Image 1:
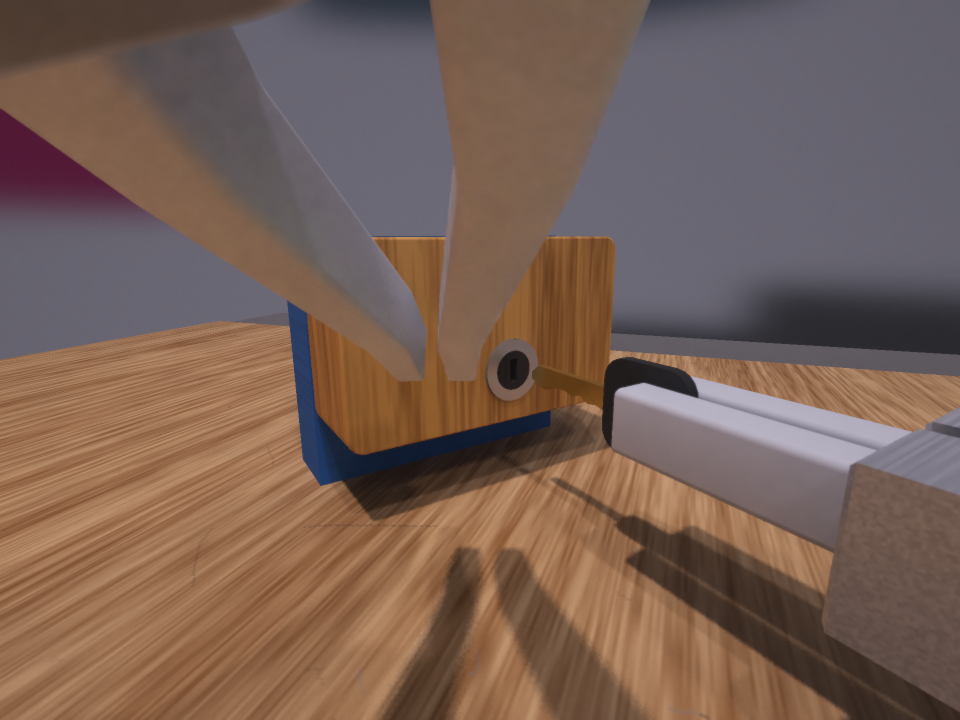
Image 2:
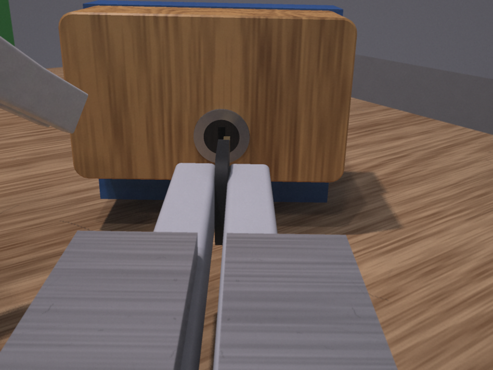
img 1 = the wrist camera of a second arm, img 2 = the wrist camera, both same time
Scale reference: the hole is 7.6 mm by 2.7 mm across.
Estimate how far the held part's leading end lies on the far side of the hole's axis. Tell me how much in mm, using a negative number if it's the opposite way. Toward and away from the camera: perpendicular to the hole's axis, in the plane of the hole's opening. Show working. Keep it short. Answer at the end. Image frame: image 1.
Image 1: tip at (534, 374), hole at (513, 370)
Image 2: tip at (227, 143), hole at (221, 137)
Let g be the gap along the axis, d the offset away from image 1's camera, and s the offset downward in image 1
s ≈ -1.1 mm
In image 1 it looks 6.6 mm out along the axis: 0.63 g + 0.78 d = 6.6
In image 2 it looks 2.2 mm across the axis (right is positive): 0.96 d - 0.29 s = 2.2
Solving: g = 8.1 mm, d = 2.0 mm
So: 2.0
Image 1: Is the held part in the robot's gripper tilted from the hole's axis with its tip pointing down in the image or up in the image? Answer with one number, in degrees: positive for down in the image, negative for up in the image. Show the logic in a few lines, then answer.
Tip at (534, 374)
30 mm back along its center line: (605, 399)
If it were straight, that would be at (605, 399)
The difference has a component of 0.0 px up in the image
At about 3.79 px/mm, that's 0.0 / 3.79 = 0.0 mm
Its tail end leans asin(0.0 / 30) = 0° that way
So: 0
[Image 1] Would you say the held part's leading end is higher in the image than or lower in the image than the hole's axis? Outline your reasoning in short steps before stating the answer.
Tip at (534, 374), hole at (513, 370)
Gap along the axis ≈ 8.0 mm
Pushed straight in, it lands at (519, 368)
Its miss has a component of 3.3 px up in the image
Scale that way ≈ 3.07 px/mm
Offset = 3.3 / 3.07 = 1.1 mm
So: Higher
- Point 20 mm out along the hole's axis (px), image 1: (554, 384)
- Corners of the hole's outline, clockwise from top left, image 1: (510, 359), (517, 358), (516, 380), (510, 382)
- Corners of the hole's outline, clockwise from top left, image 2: (217, 127), (225, 127), (225, 147), (217, 147)
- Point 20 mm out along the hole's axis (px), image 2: (219, 155)
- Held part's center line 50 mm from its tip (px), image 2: (221, 201)
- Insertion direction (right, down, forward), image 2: [-0.01, -0.38, 0.93]
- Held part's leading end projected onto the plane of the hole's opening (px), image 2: (227, 136)
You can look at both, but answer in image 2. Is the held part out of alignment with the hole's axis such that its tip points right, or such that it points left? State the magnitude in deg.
0°
